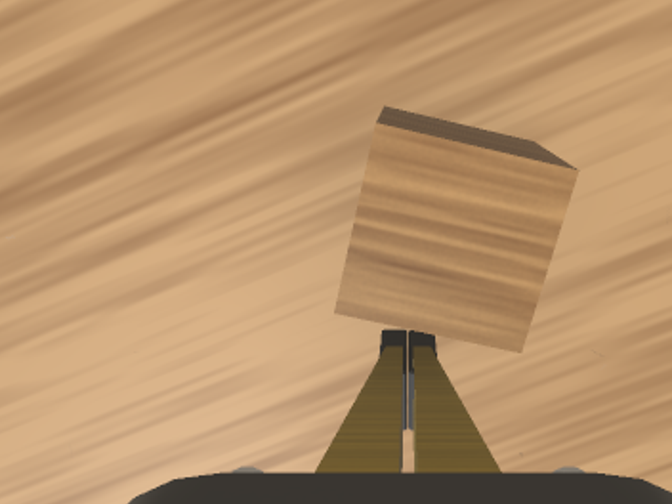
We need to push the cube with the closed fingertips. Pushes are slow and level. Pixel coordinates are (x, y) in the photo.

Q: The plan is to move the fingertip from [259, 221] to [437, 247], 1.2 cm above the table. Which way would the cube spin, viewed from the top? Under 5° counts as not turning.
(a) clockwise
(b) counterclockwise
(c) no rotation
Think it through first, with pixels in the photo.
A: In the photo, it goes mostly right.
The center of mass is at [445, 217]. Projected to the push's height, it's at [444, 210].
The push's line passes below the center of mass.
Pushing right, below the center of mass, turns it counterclockwise.
Answer: b
